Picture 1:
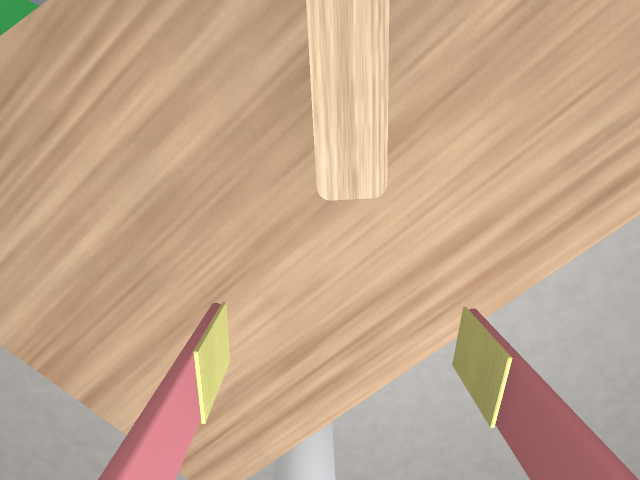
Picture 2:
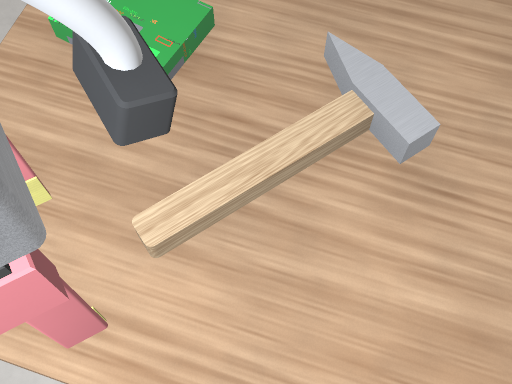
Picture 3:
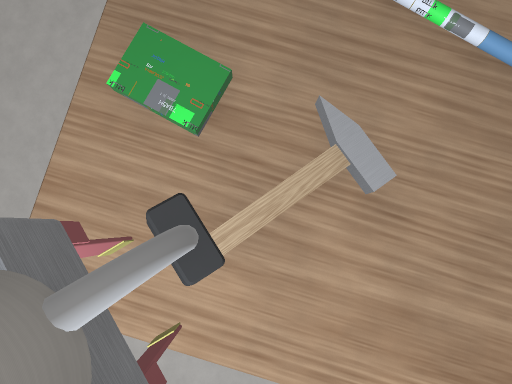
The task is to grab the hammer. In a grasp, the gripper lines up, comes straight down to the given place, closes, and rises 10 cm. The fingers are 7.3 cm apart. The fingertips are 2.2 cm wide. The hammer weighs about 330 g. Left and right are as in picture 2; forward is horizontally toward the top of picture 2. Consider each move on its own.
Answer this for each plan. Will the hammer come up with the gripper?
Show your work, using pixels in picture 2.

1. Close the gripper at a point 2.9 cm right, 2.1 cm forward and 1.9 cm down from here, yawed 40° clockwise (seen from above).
Open fingertips: (108, 304) and (146, 180)
Their height above the table: 0.6 cm
Way in: clear.
The fingers overlap it by 1.2 cm from their tips.
They only catch its edge, so the first finger pushes it aside.
Answer: No.

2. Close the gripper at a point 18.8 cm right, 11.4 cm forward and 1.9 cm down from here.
Open fingertips: (367, 58) and (437, 143)
Their height above the table: 0.6 cm
Way in: clear.
The fingers overlap it by 1.7 cm from their tips.
They meet a corner or a slope.
That's too steep for friction to hold.
Answer: No.
